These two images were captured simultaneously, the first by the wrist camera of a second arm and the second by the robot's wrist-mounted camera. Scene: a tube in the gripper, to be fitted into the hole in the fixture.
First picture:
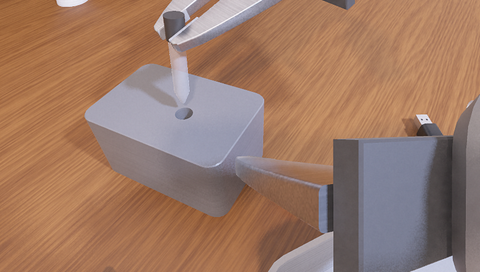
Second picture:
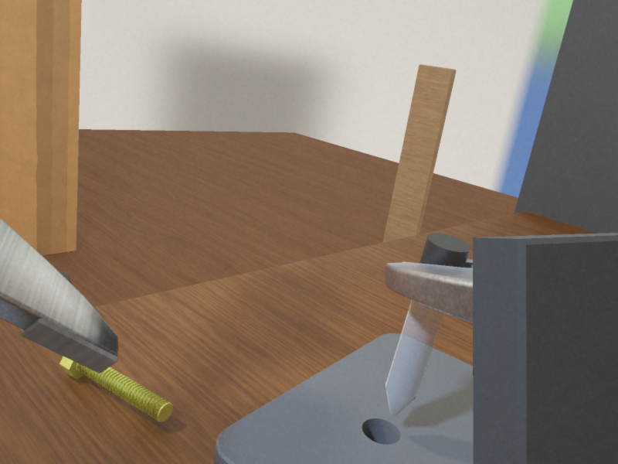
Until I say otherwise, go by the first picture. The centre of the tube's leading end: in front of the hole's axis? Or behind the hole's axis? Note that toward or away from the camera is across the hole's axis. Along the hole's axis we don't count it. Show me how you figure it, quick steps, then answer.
The first picture: leading end at (183, 102), hole at (183, 113)
The second picture: leading end at (393, 412), hole at (381, 431)
Let g be the gap along the axis, d the offset away from the first picture's camera, and s the offset to the right in the first picture
s ≈ 1.0 mm
In the first picture it looks 6.4 mm out along the axis: 0.76 g + 0.65 d = 6.4
In the second picture it looks 2.1 mm across the axis (right is positive): 0.94 d + 0.34 s = 2.1
Solving: g = 6.8 mm, d = 1.9 mm
=> Behind
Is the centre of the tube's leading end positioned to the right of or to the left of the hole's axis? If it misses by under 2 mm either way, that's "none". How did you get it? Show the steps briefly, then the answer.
Leading end at (183, 102), hole at (183, 113)
Gap along the axis ≈ 6.8 mm
Pushed straight in, it lands at (185, 111)
Its miss has a component of 1.6 px to the right
Scale that way ≈ 1.72 px/mm
Offset = 1.6 / 1.72 = 0.9 mm
=> none
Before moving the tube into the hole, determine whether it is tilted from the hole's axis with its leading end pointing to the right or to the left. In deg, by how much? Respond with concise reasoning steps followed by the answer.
Leading end at (183, 102)
50 mm back along its center line: (173, 15)
If it were straight, that would be at (164, 17)
The difference has a component of 9.3 px to the right
At about 2.19 px/mm, that's 9.3 / 2.19 = 4.2 mm
Its top leans asin(4.2 / 50) = 5° that way, so its leading end points to the left
=> Left, 5°
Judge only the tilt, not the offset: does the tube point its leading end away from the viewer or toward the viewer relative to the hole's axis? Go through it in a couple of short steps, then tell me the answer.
If it were straight, the tube would be seen about 52° from end-on
It's seen about 54° from end-on
Its top leans 54 - 52 = 2° away from the viewer, so its leading end points toward the viewer
=> Toward
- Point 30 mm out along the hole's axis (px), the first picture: (174, 70)
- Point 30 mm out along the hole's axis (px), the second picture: (403, 332)
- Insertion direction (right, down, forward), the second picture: [-0.15, 0.94, 0.30]
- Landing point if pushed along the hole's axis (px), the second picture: (388, 433)
